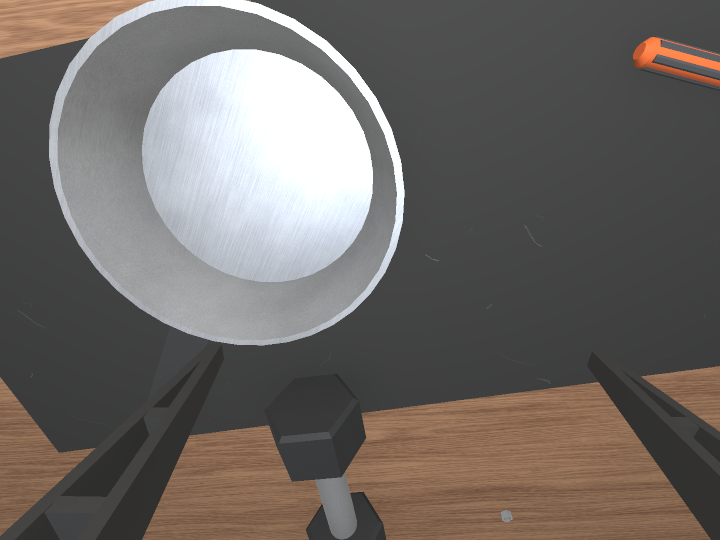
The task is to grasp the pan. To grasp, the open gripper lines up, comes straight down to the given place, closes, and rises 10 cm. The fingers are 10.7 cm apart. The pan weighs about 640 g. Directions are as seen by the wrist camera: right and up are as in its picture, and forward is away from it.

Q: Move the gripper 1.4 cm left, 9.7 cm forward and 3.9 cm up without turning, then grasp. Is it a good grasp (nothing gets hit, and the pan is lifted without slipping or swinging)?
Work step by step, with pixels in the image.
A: Open fingertips: (262, 242) and (455, 245)
Their height above the table: 3.4 cm
Way in: clear.
The fingers overlap it by 2.1 cm from their tips.
Width at the pads: 1.1 cm
Once gripped, the pads press on it about 25° from head-on.
Weight: about 640 g
Center of mass: (249, 196), 7.8 cm horizontally from the middle of where it's gripped
That's more twist than the pads can resist.
Answer: No

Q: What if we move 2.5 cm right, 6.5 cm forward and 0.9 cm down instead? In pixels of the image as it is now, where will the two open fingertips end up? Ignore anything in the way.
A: (327, 339) and (557, 343)

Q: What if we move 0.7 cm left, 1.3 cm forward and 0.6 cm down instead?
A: (216, 360) and (543, 366)

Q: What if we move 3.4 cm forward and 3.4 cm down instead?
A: (255, 422) and (534, 427)
